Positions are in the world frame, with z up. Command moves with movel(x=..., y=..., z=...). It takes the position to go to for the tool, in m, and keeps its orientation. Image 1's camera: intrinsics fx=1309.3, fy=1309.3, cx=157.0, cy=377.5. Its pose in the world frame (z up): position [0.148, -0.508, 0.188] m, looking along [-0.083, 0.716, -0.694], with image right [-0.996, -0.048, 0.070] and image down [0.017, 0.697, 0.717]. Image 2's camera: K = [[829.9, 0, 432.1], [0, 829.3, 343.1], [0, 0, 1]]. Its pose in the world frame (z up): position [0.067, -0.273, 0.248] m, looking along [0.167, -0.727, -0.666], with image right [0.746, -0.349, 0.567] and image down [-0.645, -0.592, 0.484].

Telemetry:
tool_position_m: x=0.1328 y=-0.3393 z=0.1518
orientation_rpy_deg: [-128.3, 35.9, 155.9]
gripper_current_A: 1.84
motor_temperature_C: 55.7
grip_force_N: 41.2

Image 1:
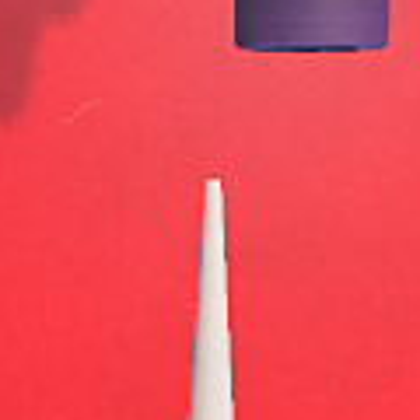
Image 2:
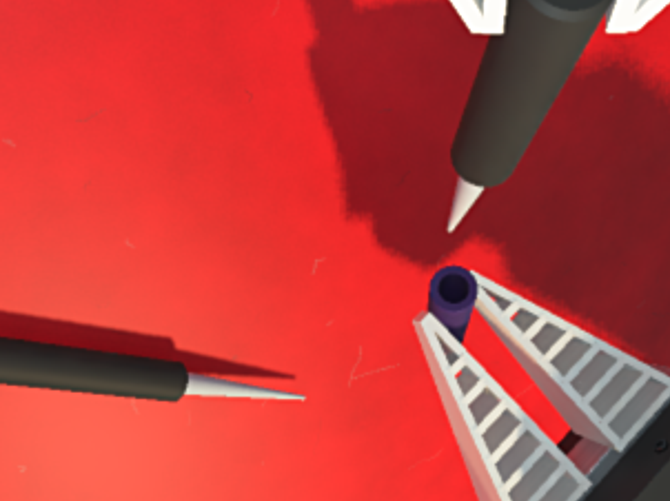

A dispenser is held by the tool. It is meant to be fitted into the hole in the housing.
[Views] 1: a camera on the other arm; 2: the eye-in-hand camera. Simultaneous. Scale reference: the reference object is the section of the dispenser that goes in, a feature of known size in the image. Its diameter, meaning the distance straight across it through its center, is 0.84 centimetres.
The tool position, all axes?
x=0.1328 y=-0.3393 z=0.1518
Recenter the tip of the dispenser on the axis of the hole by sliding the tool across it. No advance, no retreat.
movel(x=0.1250, y=-0.3458, z=0.1612)
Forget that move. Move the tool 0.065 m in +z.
movel(x=0.1328, y=-0.3393, z=0.2168)
